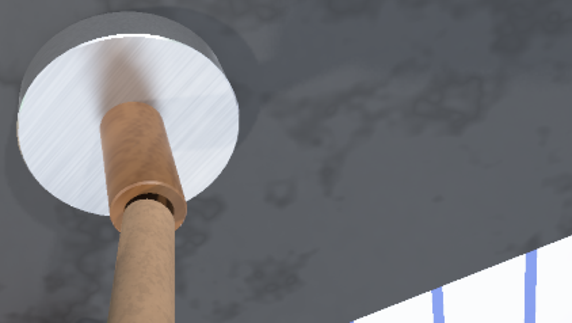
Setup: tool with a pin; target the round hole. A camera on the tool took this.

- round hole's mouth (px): (148, 212)
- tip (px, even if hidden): (148, 219)
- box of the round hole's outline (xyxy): [123, 193, 174, 232]
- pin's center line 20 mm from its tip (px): (143, 291)
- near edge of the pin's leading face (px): (145, 201)
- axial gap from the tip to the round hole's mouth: 3.0 mm
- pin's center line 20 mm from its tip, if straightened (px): (167, 313)
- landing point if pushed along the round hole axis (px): (146, 207)

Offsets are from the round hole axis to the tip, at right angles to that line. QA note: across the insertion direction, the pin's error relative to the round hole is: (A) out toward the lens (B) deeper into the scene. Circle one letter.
A

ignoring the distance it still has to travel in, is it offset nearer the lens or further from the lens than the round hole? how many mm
nearer the lens, 1.4 mm

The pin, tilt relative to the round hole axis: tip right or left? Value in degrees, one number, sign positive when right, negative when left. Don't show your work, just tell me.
9

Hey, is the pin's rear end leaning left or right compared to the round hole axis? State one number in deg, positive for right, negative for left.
-9

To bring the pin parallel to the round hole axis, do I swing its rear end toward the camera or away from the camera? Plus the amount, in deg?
away, 14°

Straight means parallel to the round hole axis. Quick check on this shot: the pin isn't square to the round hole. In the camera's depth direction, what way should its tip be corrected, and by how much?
Toward the camera, 14°
